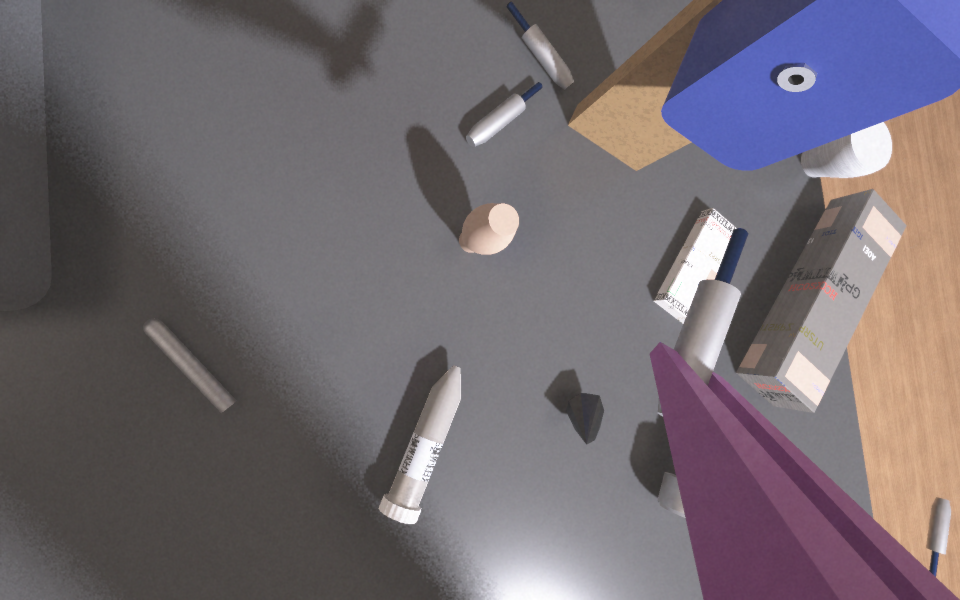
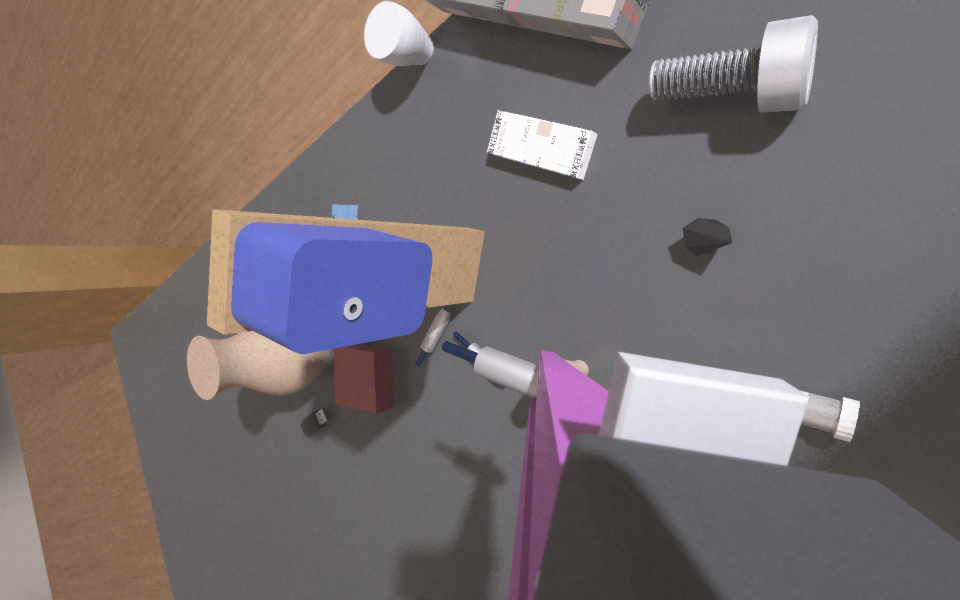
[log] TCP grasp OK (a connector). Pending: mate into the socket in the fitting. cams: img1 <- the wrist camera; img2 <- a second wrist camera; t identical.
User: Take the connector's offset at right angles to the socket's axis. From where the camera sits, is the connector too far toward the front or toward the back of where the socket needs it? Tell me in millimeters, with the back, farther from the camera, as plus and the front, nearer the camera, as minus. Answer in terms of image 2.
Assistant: -0.7 mm
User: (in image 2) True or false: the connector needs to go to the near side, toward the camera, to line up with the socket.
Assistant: False
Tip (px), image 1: x=741, y=230
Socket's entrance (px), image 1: x=796, y=79
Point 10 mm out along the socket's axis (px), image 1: x=785, y=107
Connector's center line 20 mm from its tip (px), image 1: x=717, y=295
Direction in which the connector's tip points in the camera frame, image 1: [0.42, -0.89, 0.19]
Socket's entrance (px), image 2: x=353, y=308
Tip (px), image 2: x=444, y=345
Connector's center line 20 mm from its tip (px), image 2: x=487, y=362
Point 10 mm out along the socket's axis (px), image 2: x=369, y=314
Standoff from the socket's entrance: 51.9 mm
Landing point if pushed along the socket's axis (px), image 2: x=351, y=308
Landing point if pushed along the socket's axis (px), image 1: x=798, y=78
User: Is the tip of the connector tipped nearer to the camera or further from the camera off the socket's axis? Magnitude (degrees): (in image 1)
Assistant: 0.0°
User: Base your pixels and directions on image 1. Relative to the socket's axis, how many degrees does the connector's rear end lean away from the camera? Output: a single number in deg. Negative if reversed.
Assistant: 0.0
